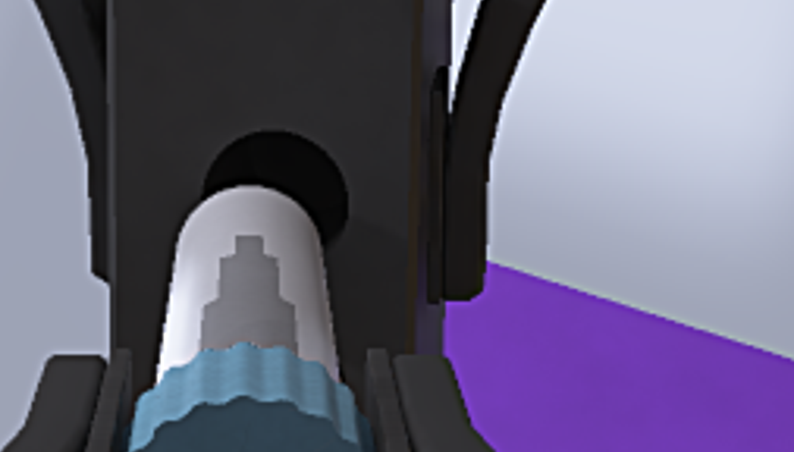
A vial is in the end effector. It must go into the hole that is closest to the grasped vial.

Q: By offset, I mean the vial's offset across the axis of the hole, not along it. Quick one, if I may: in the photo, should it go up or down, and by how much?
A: Up, 5.3 mm

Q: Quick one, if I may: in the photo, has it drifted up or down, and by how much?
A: Down, 5.3 mm

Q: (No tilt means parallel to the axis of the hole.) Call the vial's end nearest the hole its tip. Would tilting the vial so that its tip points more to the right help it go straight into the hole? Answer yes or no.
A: yes

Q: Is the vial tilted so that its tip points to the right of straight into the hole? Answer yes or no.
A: no

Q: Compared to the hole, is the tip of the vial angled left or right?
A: Left.

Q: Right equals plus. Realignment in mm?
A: 2.4 mm

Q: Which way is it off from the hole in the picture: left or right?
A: Left

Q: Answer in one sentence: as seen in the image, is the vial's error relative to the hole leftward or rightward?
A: Its error is leftward.
